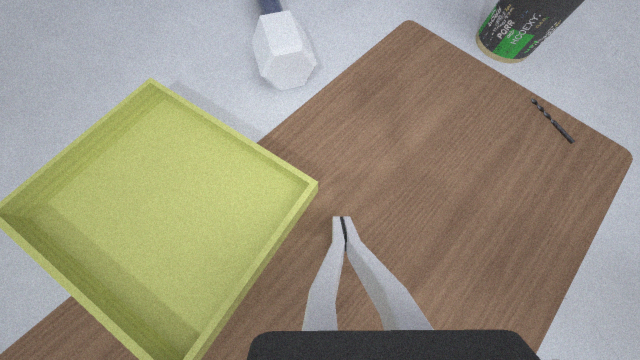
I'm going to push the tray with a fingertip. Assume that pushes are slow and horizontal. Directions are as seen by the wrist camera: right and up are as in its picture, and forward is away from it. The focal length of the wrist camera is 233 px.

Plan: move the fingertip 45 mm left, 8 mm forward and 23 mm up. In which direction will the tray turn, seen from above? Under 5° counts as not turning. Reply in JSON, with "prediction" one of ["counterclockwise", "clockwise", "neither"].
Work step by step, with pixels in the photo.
The push goes from (341, 224) to (274, 189).
In the photo, it goes mostly left.
The center of mass is at (172, 203). Projected to the push's height, it's at (166, 201).
The push's line passes above the center of mass.
Pushing left, above the center of mass, turns it counterclockwise.
Answer: {"prediction": "counterclockwise"}

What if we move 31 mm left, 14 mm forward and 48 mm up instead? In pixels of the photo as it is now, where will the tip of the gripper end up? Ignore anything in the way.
(296, 153)

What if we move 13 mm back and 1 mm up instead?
(343, 227)

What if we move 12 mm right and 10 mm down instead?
(358, 239)

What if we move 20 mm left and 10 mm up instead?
(309, 209)
